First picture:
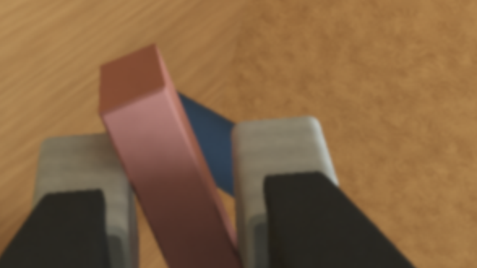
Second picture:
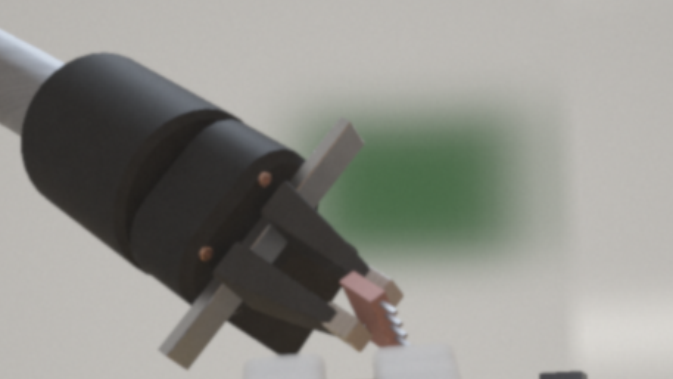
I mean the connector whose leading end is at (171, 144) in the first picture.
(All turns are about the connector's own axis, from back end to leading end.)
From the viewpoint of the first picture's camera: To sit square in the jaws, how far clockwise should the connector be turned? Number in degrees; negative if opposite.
+18

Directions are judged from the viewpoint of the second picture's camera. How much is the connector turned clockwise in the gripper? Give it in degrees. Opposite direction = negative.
+18

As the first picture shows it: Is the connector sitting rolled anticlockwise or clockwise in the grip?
Anticlockwise

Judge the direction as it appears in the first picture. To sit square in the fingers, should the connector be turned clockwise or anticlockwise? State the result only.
Clockwise
